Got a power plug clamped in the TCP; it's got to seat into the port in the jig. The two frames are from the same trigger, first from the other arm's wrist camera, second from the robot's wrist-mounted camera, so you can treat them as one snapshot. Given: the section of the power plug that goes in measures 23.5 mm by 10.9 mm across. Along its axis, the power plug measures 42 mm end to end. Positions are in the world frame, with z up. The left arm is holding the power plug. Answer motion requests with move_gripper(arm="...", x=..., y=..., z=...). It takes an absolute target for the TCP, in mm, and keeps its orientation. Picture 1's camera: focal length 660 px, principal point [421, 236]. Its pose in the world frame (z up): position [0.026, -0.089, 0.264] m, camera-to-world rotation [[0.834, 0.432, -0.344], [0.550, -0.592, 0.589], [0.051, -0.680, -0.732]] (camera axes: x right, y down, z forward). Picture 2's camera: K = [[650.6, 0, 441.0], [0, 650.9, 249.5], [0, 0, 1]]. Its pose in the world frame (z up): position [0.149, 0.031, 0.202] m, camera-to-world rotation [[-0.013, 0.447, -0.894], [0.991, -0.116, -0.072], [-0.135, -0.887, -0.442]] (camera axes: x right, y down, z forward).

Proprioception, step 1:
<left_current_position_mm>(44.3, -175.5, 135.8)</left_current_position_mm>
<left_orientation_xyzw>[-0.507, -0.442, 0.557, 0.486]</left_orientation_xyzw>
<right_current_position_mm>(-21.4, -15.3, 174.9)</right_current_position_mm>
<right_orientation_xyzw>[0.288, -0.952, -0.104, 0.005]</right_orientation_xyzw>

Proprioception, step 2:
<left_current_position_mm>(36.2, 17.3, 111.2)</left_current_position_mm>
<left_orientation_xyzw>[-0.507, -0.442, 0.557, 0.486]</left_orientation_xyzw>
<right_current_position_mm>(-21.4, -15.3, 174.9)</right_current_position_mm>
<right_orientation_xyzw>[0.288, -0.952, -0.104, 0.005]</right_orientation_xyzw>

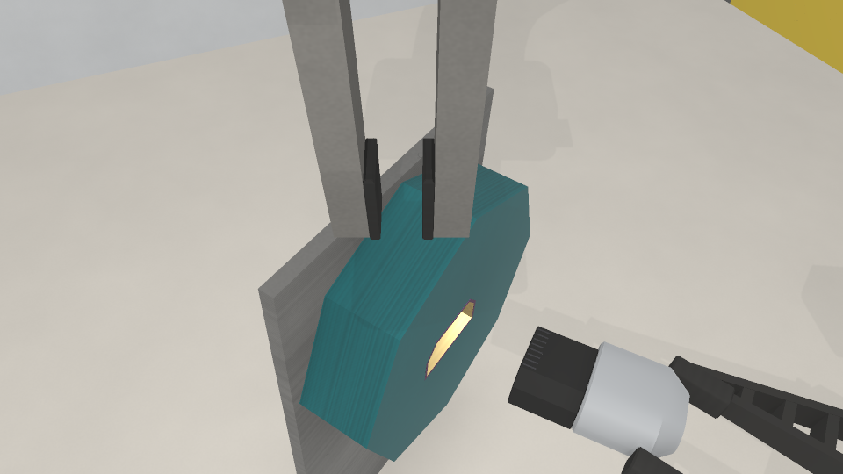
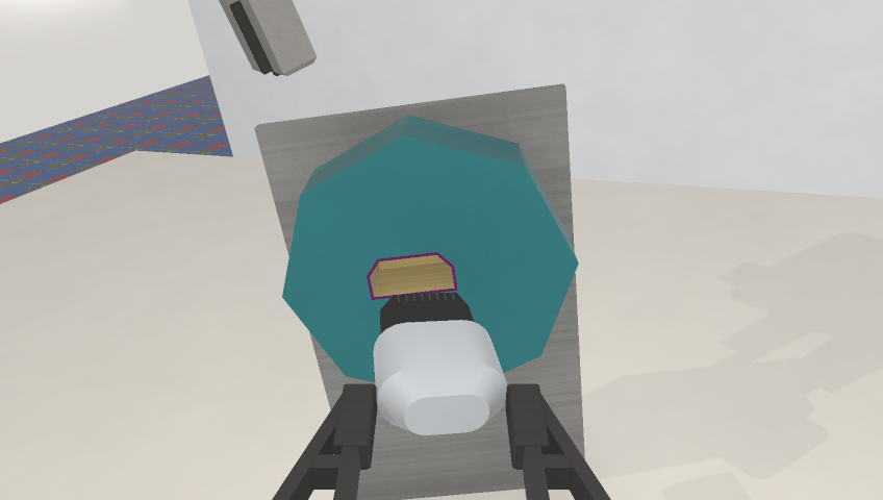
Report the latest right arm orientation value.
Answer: [0.288, -0.952, -0.104, 0.005]
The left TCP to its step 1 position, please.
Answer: move_gripper(arm="left", x=44.3, y=-175.5, z=135.8)
